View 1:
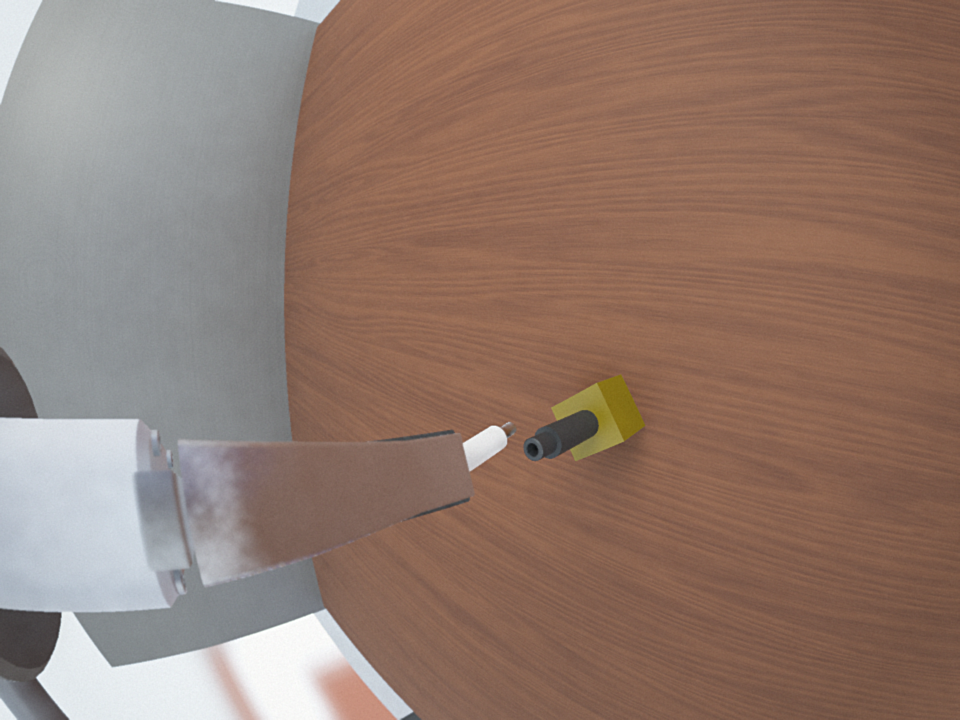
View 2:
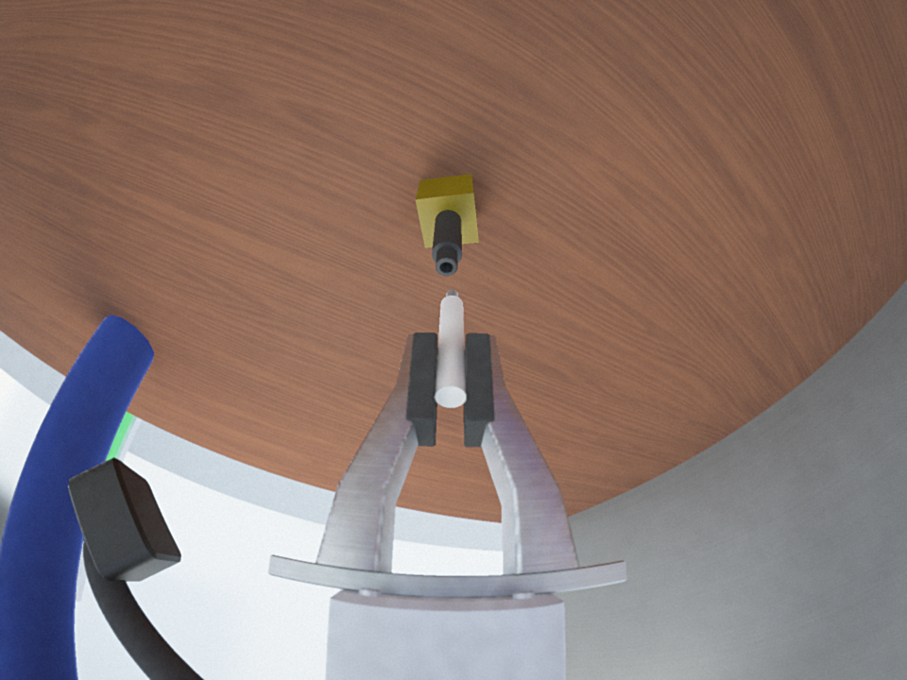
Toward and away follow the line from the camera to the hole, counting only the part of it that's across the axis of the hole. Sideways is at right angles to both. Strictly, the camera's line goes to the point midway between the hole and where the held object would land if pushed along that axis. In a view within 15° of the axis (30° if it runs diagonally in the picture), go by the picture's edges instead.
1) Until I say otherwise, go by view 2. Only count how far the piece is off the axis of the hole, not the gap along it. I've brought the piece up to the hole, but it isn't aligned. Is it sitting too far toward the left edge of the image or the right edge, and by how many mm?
The right edge, 2.6 mm

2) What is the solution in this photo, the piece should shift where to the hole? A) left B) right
A

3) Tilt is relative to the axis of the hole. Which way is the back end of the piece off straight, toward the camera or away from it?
Toward the camera, by 10°.

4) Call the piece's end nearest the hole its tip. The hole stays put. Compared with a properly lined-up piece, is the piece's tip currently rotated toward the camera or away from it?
The tip is rotated 10° away from the camera.

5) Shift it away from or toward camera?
Toward
